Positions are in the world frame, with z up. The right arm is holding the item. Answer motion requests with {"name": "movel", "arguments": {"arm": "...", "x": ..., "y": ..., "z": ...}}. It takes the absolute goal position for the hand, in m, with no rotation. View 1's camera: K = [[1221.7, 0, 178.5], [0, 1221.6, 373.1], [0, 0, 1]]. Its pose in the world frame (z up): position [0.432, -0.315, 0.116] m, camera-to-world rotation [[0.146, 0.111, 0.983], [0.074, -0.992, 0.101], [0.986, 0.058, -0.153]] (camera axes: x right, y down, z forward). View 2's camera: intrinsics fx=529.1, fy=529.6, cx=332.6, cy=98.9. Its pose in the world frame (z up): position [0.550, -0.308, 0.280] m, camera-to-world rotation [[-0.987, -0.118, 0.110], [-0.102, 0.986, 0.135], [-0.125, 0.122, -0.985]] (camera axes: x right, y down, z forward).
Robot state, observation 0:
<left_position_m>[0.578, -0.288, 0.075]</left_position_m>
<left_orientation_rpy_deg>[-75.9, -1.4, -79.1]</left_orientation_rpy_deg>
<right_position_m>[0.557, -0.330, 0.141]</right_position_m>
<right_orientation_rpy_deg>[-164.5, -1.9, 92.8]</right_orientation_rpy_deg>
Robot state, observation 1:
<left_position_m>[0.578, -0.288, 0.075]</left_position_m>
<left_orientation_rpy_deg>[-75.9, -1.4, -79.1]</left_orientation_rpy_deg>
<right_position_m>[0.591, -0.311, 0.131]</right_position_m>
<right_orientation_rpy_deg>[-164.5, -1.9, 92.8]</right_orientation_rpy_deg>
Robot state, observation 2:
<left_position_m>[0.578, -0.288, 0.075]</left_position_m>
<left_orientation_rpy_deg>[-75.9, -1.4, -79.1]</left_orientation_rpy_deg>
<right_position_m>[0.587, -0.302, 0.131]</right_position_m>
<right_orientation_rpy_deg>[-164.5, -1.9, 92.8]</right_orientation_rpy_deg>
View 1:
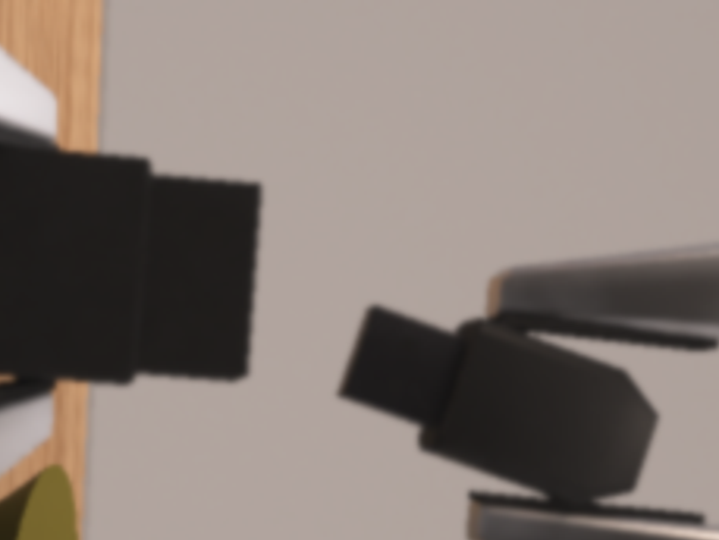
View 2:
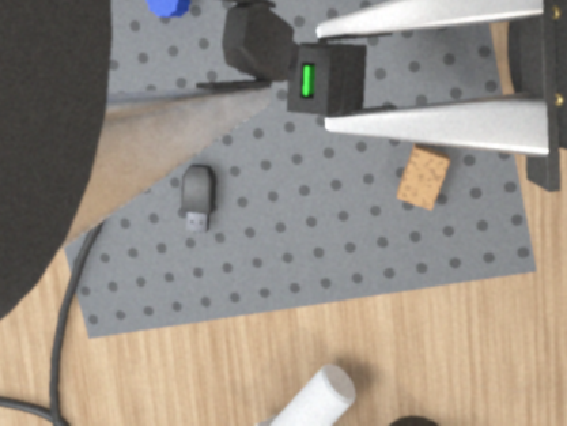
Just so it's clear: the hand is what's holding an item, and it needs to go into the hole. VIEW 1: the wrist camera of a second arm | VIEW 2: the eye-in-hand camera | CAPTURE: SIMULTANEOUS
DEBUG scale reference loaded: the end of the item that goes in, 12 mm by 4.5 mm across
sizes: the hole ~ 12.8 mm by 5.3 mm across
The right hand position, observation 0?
[0.557, -0.330, 0.141]
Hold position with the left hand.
{"name": "movel", "arguments": {"arm": "left", "x": 0.578, "y": -0.288, "z": 0.075}}
